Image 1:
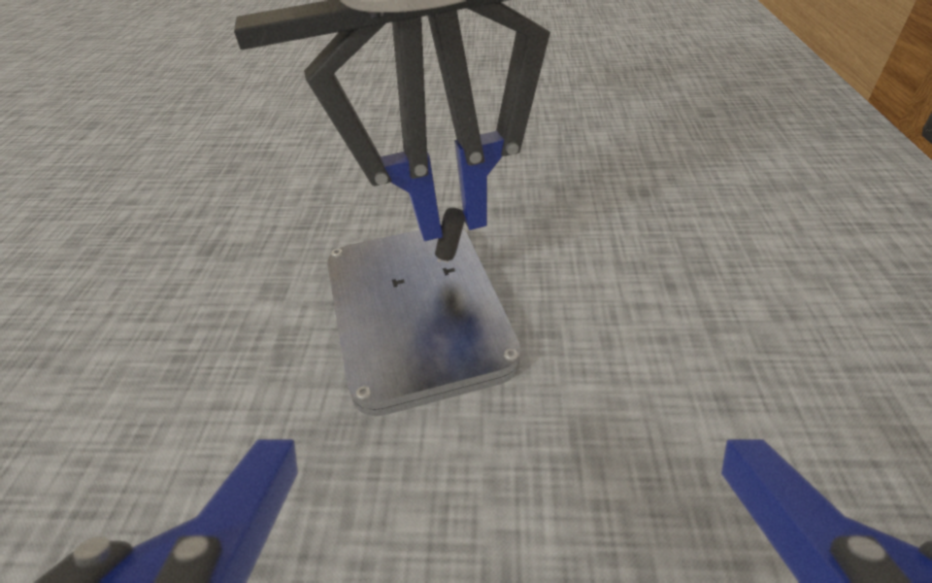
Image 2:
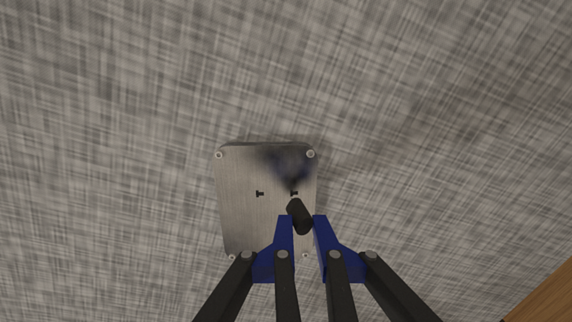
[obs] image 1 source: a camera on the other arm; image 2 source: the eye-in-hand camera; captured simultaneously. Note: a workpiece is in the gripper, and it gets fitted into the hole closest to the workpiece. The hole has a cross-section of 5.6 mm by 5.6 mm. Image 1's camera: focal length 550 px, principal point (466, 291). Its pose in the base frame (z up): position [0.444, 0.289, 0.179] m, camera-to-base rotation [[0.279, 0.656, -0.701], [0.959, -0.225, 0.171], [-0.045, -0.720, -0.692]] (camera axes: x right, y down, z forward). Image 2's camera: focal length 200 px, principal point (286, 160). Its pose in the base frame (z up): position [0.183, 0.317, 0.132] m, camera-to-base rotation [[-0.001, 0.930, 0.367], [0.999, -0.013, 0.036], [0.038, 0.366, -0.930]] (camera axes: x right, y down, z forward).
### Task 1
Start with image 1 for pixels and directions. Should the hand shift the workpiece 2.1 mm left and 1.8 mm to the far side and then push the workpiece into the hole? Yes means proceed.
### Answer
No. That move goes the wrong way. Tilt the workpiece's rear end 15° left, pivoting on its tip. Roll it 31° counterclockwise, as seen from its rear end. Shift the workpiece 2.1 mm right and 1.8 mm to the far side. Then guide it straight in.

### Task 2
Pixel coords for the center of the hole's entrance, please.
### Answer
(449, 270)

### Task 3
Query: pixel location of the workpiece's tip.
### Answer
(443, 260)

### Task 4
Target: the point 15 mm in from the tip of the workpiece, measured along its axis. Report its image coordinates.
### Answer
(450, 234)

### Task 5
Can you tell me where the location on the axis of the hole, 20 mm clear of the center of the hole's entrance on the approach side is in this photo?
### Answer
(446, 236)

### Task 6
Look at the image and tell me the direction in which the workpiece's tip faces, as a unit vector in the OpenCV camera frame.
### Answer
[-0.21, 0.72, 0.66]

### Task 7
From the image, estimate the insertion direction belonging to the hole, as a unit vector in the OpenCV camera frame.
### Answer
[0.04, 0.72, 0.69]

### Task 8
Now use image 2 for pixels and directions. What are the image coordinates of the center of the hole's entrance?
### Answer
(294, 193)

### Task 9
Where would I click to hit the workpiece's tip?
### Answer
(291, 201)

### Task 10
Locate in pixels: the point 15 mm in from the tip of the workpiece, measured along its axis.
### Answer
(299, 215)

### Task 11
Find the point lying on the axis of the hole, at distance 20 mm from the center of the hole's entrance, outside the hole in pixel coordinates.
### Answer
(296, 209)

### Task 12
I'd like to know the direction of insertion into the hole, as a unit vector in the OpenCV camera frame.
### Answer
[-0.04, -0.37, 0.93]

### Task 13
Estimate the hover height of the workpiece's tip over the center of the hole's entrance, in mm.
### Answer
8.3

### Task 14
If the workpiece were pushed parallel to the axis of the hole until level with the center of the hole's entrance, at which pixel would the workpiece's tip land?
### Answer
(290, 194)

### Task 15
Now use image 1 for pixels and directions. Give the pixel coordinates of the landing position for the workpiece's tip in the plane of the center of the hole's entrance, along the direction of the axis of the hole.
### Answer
(445, 273)

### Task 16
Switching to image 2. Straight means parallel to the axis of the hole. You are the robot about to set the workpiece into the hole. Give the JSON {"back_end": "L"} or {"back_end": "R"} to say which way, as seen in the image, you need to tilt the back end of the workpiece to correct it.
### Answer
{"back_end": "L"}
